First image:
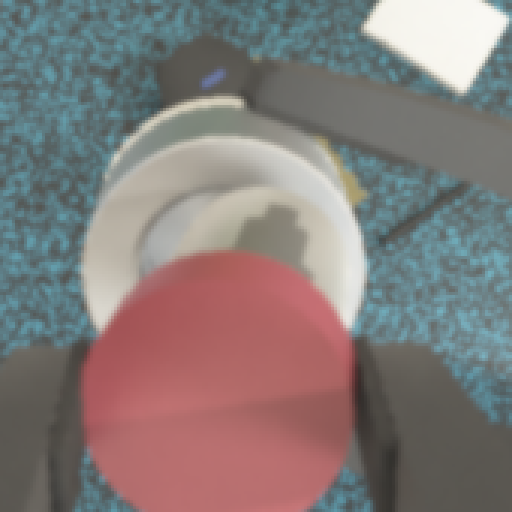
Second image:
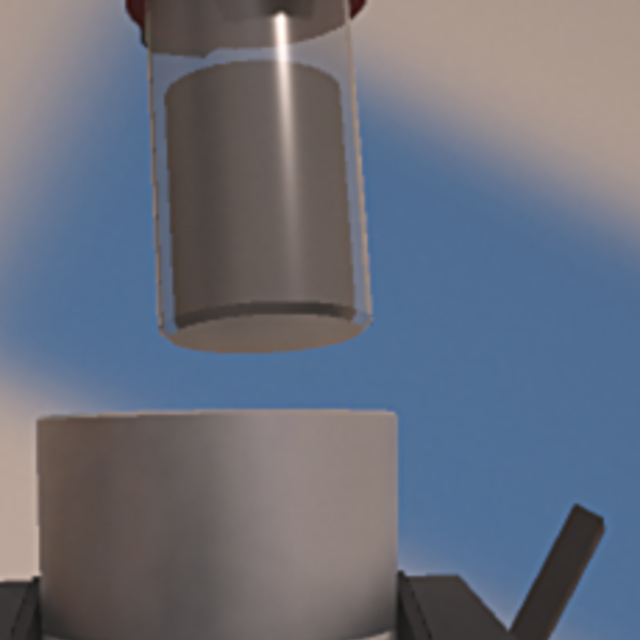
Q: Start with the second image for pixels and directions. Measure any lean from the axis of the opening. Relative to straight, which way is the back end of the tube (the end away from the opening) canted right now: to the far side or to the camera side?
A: Far side
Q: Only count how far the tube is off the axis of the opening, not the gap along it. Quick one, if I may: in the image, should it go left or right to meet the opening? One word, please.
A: left
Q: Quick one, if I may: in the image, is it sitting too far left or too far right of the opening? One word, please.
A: right
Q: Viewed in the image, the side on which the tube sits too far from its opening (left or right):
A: Right
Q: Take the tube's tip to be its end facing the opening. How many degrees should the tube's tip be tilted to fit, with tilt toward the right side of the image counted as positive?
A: -2°
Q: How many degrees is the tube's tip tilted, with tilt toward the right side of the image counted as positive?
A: 2°
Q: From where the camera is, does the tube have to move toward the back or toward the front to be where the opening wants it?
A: back
